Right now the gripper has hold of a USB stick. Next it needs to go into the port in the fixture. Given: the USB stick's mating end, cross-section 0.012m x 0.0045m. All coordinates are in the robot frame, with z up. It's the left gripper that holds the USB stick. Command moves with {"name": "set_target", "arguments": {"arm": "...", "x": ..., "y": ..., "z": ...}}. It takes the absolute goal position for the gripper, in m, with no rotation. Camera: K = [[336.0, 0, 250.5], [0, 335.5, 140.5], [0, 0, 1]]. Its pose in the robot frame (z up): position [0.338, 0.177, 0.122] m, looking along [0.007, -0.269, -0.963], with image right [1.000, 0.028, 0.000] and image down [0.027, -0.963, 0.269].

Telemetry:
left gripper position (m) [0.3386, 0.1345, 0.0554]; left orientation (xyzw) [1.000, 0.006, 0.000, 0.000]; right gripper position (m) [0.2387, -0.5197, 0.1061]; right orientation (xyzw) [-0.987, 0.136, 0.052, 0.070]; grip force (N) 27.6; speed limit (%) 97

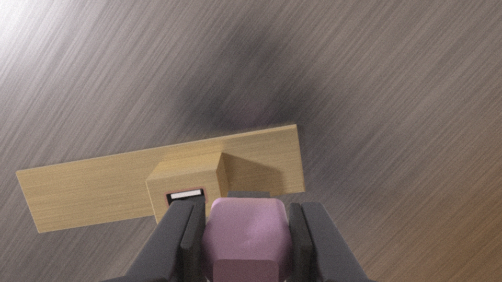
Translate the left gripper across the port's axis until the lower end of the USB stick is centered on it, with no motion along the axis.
{"name": "set_target", "arguments": {"arm": "left", "x": 0.3183, "y": 0.1286, "z": 0.0554}}
